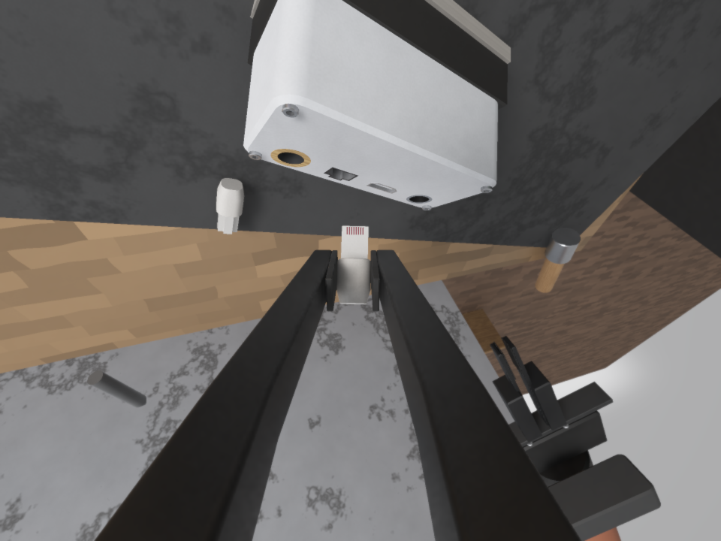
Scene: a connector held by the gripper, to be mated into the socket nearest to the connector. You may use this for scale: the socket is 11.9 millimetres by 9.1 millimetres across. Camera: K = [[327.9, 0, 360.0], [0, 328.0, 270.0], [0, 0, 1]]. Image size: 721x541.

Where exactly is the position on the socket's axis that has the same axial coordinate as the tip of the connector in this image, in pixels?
(337,226)

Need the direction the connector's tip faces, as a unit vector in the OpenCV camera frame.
[0.03, -0.99, 0.15]

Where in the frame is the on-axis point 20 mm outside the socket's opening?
(337,217)

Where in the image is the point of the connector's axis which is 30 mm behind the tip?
(353,294)

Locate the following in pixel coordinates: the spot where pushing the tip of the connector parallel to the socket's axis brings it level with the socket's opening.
(358,176)

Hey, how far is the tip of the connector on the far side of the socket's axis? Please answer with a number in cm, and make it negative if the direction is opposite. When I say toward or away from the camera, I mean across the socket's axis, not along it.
+0.08

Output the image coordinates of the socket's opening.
(341,174)

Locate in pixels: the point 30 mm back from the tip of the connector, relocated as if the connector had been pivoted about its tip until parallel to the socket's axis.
(350,294)

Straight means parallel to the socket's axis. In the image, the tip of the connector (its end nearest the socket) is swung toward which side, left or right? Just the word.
left

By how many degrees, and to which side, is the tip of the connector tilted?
2° to the left

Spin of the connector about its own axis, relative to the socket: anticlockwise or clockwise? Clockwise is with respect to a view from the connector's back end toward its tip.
anticlockwise

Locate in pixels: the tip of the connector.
(355,228)
